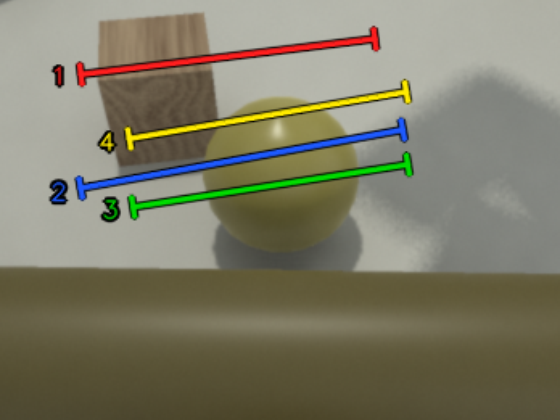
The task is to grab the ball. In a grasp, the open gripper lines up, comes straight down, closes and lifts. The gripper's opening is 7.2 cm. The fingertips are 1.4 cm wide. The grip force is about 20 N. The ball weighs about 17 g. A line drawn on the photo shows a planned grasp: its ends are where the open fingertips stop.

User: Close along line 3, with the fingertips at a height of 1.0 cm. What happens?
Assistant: It's held firmly, and lifts cleanly.
